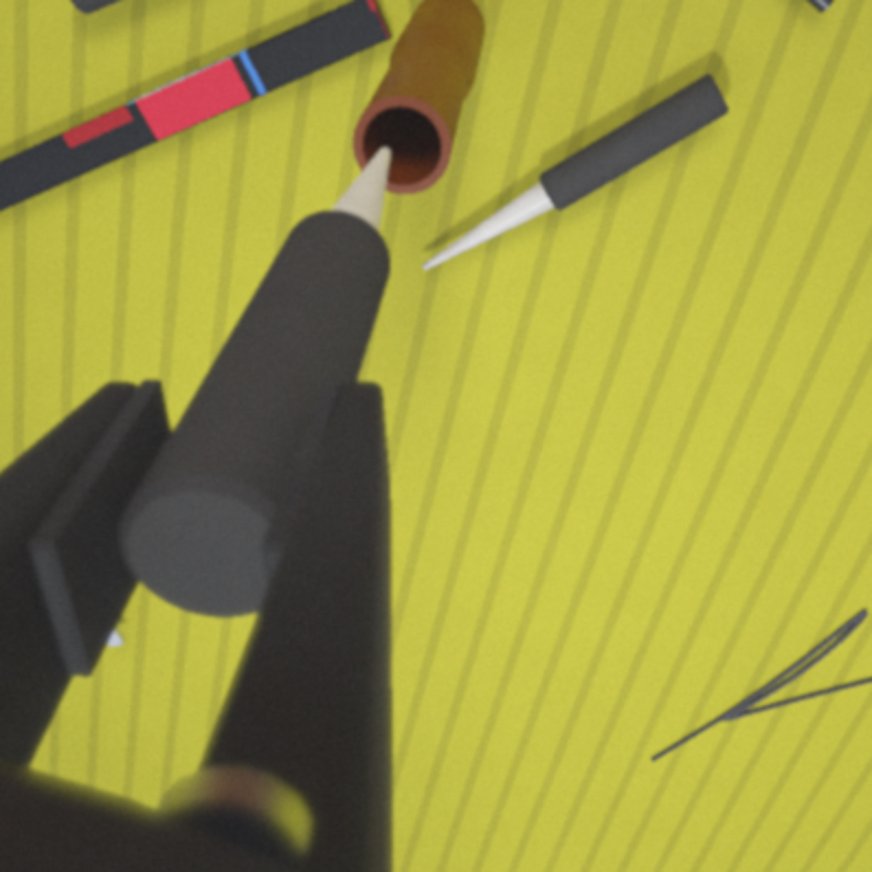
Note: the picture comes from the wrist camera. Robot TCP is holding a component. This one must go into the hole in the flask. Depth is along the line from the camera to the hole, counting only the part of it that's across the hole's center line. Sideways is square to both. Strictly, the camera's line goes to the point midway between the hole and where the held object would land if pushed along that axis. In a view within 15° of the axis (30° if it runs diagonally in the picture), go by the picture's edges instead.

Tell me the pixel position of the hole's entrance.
(402, 146)

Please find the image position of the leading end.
(384, 153)

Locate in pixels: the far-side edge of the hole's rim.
(387, 181)

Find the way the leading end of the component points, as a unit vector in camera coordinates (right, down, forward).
[0.02, -0.50, 0.87]

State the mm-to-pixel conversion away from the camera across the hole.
4.6

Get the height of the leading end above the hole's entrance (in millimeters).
26.5

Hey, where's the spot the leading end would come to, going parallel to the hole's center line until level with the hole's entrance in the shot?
(400, 118)

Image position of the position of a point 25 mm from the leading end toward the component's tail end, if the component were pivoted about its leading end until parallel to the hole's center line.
(366, 195)

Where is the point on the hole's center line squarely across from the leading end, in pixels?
(387, 184)

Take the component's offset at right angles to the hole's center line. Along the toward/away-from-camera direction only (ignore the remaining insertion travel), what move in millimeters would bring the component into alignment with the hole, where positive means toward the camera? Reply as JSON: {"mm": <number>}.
{"mm": -5.4}

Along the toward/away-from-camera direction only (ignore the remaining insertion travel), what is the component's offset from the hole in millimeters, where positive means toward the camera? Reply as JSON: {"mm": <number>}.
{"mm": 5.4}

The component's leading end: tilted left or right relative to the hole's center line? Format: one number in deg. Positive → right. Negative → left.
0

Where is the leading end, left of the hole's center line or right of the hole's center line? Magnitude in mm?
2.6 mm left

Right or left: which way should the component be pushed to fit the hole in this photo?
It should be pushed to the right.

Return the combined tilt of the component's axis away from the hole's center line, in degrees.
0
